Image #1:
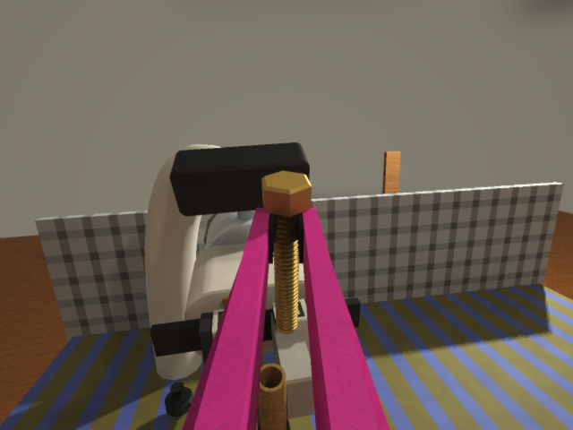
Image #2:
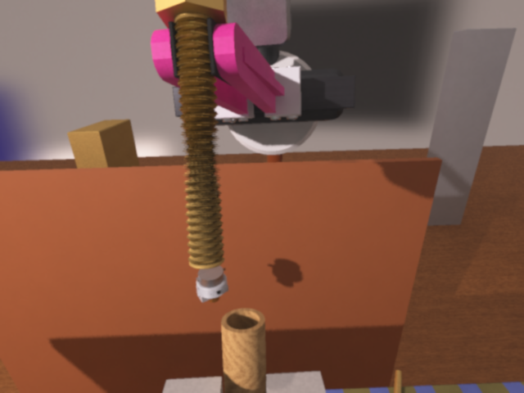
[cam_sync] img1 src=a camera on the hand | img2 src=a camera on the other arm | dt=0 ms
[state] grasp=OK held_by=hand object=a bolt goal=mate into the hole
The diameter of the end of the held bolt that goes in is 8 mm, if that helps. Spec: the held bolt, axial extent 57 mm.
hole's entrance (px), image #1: (270, 376)
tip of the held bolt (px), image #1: (286, 325)
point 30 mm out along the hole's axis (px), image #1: (268, 321)
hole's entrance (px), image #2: (243, 319)
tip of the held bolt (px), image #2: (206, 262)
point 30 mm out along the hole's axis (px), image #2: (239, 203)
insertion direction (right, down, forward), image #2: [0.02, 0.99, 0.14]
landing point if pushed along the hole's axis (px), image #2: (210, 338)
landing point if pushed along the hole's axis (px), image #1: (287, 357)
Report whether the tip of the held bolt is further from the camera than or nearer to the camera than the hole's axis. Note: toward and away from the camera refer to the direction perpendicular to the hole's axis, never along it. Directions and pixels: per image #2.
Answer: nearer
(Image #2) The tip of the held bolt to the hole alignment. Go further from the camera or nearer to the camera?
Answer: further
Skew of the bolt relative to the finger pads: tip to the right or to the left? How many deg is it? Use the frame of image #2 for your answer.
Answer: 0°
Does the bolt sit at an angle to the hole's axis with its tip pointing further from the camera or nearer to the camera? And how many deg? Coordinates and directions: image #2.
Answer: 0°
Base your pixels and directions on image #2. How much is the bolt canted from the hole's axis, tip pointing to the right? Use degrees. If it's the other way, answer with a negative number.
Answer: 0
